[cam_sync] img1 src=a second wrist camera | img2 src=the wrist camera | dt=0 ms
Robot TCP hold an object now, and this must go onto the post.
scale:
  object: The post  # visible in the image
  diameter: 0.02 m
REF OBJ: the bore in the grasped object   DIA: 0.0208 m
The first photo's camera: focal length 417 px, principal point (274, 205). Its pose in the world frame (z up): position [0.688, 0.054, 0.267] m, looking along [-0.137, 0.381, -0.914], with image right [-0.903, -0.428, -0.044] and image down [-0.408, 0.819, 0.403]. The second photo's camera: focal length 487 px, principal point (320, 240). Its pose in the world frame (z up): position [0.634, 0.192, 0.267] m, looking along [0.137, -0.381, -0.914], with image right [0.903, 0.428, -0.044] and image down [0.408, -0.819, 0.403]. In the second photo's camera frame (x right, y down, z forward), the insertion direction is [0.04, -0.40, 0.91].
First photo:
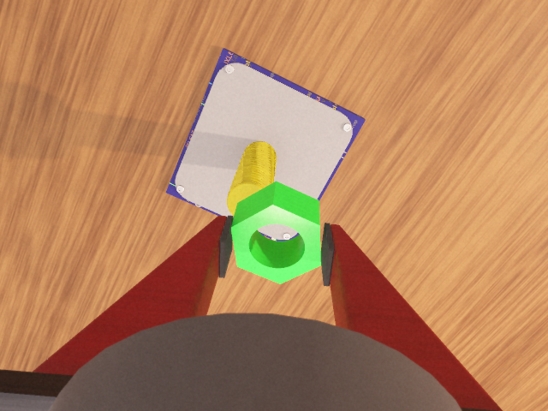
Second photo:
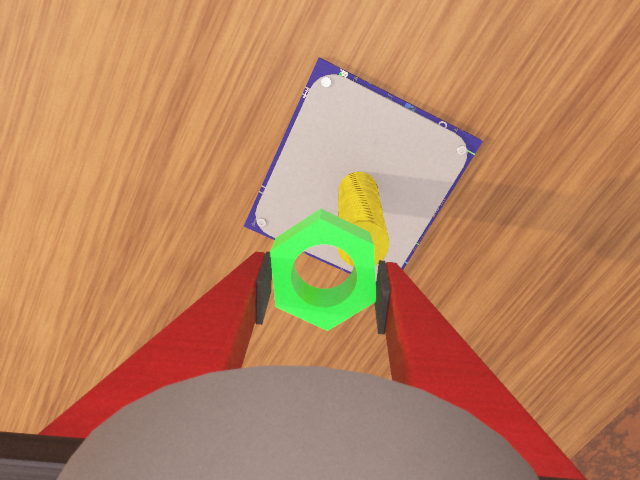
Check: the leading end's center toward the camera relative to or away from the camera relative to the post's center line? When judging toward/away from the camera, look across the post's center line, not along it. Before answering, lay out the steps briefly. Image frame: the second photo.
The second photo: leading end at (324, 260), post at (363, 246)
The first photo: leading end at (279, 220), post at (248, 203)
Let g be the gap along the axis, d the offset away from the second photo's camera, and s the offset to the right in the second photo
s ≈ -14.0 mm
In the second photo it looks 3.7 mm out along the axis: 0.42 g + 0.91 d + 0.08 s = 3.7
In the first photo it looks 3.8 mm out along the axis: 0.41 g - 0.88 d + 0.25 s = 3.8
Solving: g = 14.7 mm, d = -1.5 mm
Answer: Toward
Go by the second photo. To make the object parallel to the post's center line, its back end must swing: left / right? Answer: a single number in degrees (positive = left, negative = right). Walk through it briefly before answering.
Leading end at (324, 260)
10 mm back along its center line: (324, 269)
If it were straight, that would be at (323, 273)
The difference has a component of 1.0 px right
At about 3.06 px/mm, that's 1.0 / 3.06 = 0.3 mm
Its back end leans asin(0.3 / 10) = 2° that way, so its leading end points left
Answer: 2
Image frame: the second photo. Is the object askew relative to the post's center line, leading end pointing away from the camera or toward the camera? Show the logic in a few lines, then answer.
If it were straight, the object would be seen about 26° from end-on
It's seen about 17° from end-on
Its back end leans 26 - 17 = 9° toward the camera, so its leading end points away from the camera
Answer: Away
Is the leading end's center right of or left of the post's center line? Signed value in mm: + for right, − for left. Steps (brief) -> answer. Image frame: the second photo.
Leading end at (324, 260), post at (363, 246)
Gap along the axis ≈ 14.7 mm
Pushed straight on, it lands at (325, 243)
Its miss has a component of 37.5 px left
Scale that way ≈ 2.68 px/mm
Offset = 37.5 / 2.68 = 14.0 mm
Answer: -14.0
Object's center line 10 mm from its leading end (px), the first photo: (278, 235)
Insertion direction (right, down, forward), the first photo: [0.04, -0.40, 0.91]
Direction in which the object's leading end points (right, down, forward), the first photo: [0.07, -0.54, 0.84]
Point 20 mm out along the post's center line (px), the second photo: (365, 270)
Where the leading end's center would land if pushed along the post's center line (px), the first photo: (280, 205)
